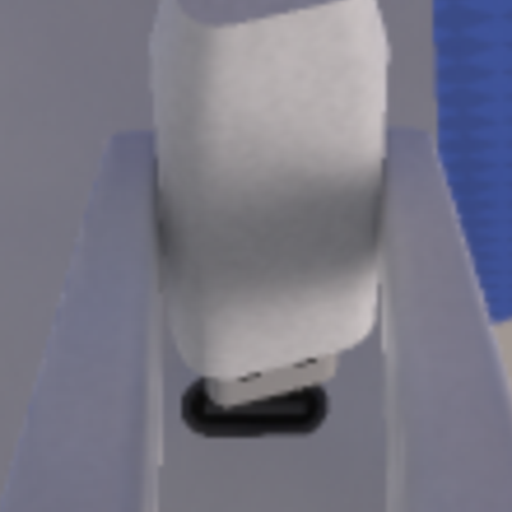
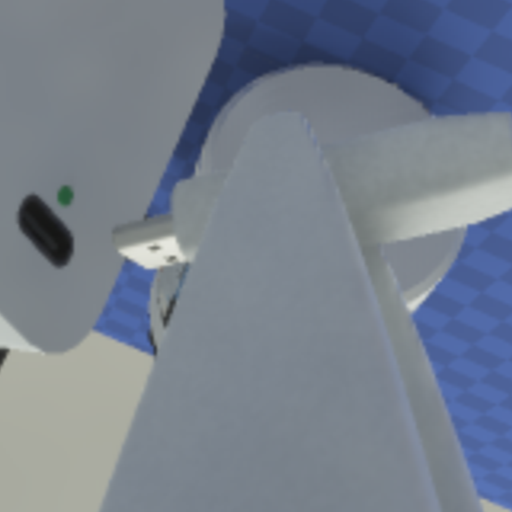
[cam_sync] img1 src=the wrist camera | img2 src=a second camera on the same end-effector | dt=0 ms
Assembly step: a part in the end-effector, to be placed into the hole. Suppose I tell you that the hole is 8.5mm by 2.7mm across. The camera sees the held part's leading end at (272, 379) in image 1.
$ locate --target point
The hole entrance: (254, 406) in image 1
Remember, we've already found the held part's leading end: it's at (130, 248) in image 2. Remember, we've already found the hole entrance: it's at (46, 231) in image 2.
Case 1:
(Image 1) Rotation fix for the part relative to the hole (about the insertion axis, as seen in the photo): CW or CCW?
CW
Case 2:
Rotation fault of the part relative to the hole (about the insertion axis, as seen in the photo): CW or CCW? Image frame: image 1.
CCW
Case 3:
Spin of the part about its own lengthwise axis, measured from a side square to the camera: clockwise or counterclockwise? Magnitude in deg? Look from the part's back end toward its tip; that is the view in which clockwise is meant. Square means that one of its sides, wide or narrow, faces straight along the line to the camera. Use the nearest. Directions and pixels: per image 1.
16 degrees counterclockwise
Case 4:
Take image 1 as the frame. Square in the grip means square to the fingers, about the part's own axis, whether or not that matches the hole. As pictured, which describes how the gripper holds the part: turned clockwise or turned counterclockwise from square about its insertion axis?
It's held turned counterclockwise from square.
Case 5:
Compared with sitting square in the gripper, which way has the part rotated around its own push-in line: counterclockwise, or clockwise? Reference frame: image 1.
It has rotated counterclockwise, by 16 degrees.
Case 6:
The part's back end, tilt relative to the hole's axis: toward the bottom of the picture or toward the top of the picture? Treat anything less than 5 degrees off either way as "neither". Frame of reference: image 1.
Up
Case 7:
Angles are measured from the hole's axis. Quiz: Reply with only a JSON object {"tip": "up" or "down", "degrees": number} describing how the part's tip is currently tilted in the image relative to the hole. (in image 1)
{"tip": "down", "degrees": 20}
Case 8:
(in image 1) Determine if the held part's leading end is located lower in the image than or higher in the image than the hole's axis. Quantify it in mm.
0 mm
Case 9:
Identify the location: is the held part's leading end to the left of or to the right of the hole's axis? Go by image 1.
Right
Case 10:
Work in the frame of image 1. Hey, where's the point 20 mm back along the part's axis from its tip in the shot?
(270, 188)
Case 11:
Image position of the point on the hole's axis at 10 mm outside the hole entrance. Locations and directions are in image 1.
(252, 373)
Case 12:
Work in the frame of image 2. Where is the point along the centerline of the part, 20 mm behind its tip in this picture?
(327, 201)
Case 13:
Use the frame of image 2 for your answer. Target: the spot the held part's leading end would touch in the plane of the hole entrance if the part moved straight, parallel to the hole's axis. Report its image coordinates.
(51, 240)
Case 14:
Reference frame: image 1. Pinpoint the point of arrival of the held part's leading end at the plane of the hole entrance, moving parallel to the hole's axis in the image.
(273, 409)
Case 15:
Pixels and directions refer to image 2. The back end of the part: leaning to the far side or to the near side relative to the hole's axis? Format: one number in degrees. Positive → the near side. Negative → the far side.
-10
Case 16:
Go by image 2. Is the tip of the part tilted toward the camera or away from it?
toward
